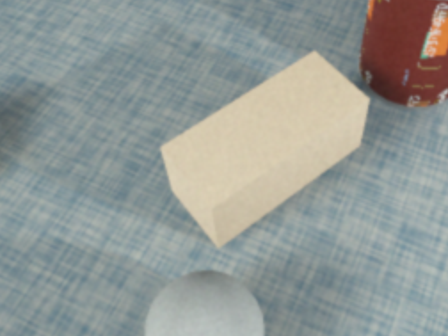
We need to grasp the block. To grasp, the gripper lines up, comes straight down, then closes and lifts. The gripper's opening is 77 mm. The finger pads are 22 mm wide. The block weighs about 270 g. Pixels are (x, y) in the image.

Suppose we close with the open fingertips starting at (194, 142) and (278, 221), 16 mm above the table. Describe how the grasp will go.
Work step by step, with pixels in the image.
Way in: clear.
The fingers overlap it by 35 mm from their tips.
Width at the pads: 51 mm
Once gripped, the pads press on it head-on.
Weight: about 270 g
Center of mass: (268, 146), 28 mm horizontally from the middle of where it's gripped
The pads can hold that.
Answer: It's held firmly, and lifts cleanly.
